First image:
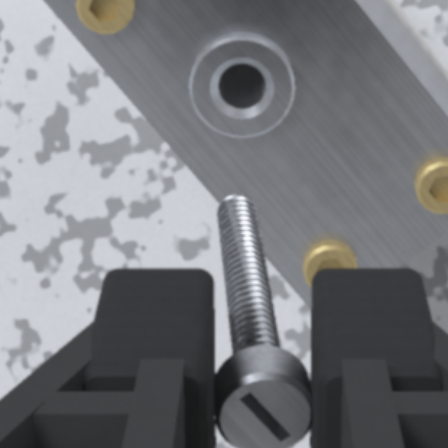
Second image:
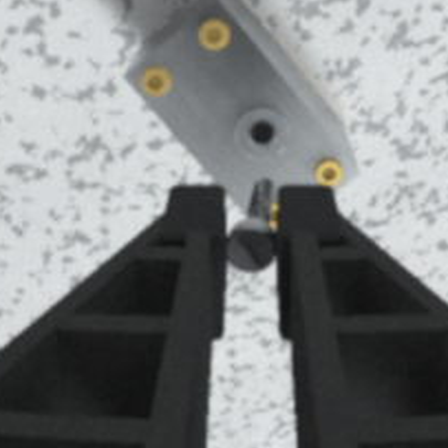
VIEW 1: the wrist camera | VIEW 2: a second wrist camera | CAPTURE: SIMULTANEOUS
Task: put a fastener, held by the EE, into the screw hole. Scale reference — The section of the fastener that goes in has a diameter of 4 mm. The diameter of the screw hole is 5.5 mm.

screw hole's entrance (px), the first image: (242, 88)
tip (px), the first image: (237, 211)
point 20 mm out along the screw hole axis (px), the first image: (239, 143)
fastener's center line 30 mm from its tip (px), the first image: (262, 396)
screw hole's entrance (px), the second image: (262, 134)
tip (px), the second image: (264, 187)
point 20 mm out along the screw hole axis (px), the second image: (263, 168)
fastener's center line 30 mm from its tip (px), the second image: (251, 244)
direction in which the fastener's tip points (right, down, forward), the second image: [0.08, -0.20, 0.98]
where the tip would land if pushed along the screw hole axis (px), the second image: (262, 126)
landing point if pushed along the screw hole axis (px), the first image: (241, 104)
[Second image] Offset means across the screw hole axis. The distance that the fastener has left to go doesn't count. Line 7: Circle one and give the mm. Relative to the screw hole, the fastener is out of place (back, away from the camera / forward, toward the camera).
Forward, toward the camera, 2 mm
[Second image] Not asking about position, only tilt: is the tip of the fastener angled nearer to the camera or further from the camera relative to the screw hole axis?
further
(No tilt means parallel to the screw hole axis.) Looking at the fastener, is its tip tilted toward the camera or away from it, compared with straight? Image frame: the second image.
away
